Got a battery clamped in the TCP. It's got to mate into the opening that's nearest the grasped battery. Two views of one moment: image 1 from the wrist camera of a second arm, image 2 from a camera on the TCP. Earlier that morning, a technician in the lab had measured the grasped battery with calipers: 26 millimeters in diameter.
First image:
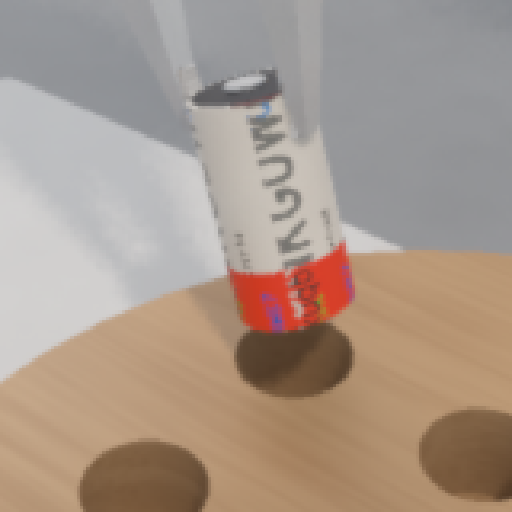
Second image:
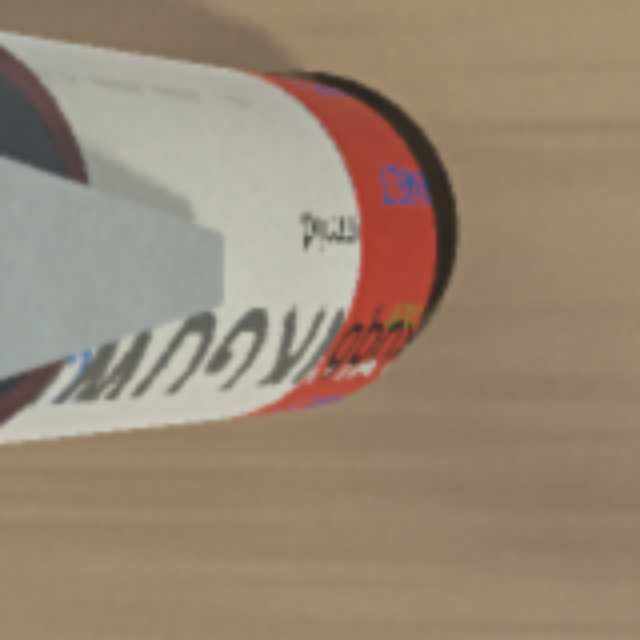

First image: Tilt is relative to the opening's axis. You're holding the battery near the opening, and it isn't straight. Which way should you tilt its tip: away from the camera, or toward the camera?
away
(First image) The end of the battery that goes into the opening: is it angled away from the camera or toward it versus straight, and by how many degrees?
Toward the camera, 17°
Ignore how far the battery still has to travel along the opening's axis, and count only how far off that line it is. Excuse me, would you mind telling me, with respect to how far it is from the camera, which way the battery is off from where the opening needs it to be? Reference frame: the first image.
Too near the camera
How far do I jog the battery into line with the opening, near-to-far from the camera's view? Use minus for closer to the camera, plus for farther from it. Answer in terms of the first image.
+0.6 mm
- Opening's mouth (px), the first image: (294, 355)
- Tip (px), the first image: (297, 304)
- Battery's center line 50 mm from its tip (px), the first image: (245, 87)
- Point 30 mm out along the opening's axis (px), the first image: (292, 252)
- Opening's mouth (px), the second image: (299, 230)
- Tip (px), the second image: (287, 246)
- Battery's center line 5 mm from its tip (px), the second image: (257, 245)
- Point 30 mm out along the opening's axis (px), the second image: (246, 265)
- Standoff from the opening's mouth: 15.8 mm
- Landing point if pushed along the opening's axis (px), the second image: (311, 229)
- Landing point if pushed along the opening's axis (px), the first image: (298, 357)
